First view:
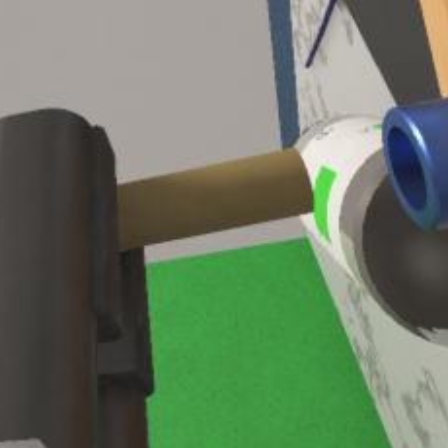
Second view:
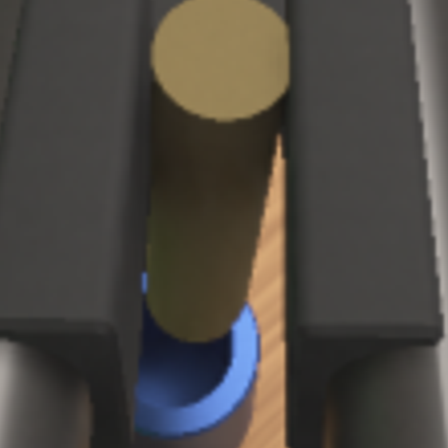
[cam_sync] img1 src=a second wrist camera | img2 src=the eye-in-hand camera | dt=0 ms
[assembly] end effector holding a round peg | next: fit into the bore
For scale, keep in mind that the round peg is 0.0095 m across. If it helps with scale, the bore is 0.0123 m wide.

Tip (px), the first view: (302, 179)
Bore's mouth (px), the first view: (406, 168)
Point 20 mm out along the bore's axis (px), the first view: (264, 193)
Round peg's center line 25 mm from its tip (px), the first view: (131, 214)
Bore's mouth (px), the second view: (173, 344)
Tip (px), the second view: (197, 288)
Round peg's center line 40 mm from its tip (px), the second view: (220, 80)
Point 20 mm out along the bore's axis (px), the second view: (172, 259)
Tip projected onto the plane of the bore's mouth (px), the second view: (195, 348)
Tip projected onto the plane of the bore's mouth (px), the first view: (408, 160)
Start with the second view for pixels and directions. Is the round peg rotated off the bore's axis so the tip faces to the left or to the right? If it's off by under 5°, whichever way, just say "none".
none
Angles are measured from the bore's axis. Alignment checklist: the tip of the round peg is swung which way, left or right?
left
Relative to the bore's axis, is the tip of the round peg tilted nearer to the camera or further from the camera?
Further
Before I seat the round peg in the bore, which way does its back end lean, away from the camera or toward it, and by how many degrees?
Toward the camera, by 3.0 degrees.
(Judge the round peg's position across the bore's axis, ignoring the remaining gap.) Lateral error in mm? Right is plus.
2 mm
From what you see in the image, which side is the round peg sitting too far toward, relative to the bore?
The right
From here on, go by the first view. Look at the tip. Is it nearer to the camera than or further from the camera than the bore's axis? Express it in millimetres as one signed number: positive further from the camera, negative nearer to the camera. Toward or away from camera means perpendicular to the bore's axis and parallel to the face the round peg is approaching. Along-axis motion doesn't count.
-2
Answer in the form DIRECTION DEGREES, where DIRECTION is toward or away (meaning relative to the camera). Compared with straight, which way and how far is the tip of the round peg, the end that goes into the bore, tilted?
away 3.2
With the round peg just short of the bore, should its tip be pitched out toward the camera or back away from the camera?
Out toward the camera
